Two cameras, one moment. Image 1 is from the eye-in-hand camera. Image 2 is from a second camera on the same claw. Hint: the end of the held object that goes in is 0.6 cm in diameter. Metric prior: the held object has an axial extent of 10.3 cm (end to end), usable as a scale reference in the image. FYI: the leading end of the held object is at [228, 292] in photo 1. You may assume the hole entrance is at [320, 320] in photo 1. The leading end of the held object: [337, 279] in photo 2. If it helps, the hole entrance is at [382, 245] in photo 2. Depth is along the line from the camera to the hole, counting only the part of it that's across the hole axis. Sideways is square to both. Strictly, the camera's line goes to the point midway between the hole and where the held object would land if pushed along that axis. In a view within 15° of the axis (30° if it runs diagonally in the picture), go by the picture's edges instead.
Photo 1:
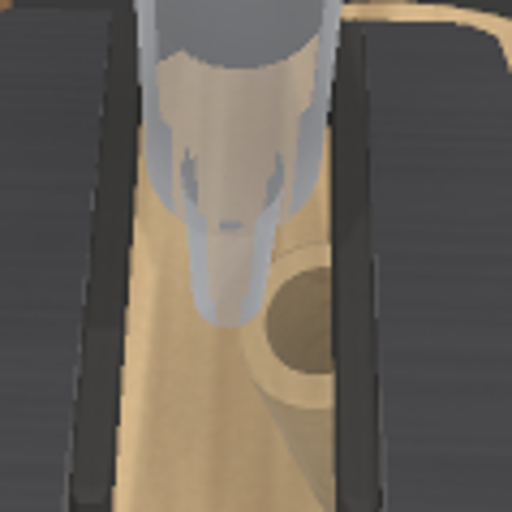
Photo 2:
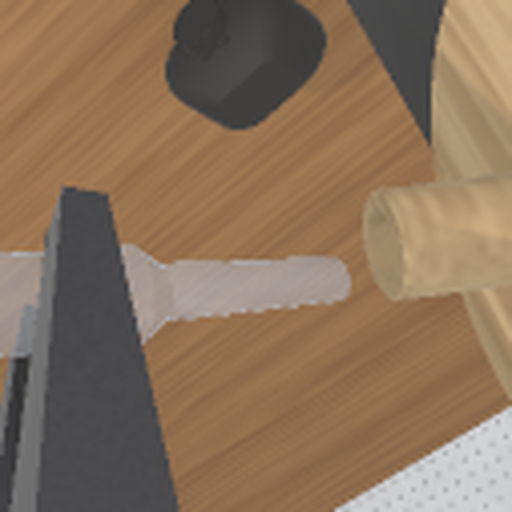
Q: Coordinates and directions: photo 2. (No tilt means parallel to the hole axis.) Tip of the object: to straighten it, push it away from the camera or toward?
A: Toward

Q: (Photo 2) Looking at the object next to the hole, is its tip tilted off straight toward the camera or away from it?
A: Its tip is tilted off away from the camera.

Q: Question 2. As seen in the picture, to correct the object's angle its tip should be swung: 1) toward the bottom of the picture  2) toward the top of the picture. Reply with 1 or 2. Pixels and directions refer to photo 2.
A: 2

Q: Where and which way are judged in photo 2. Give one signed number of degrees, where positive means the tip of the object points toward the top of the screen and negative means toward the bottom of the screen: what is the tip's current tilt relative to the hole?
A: -3

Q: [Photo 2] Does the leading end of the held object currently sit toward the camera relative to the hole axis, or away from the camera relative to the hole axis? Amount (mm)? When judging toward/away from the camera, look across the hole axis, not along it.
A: away, 5 mm

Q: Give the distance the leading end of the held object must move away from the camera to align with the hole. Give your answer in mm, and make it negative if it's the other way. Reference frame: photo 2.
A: -5
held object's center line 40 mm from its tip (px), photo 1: [237, 38]
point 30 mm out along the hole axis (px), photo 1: [214, 92]
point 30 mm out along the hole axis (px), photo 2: [110, 280]
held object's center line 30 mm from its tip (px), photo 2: [88, 298]
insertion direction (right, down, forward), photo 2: [0.99, -0.12, 0.06]
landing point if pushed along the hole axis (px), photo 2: [372, 274]
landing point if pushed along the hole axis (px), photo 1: [242, 319]

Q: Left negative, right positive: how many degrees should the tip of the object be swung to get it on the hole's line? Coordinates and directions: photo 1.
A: 10°

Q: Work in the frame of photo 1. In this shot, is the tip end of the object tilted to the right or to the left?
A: It's tilted to the left.
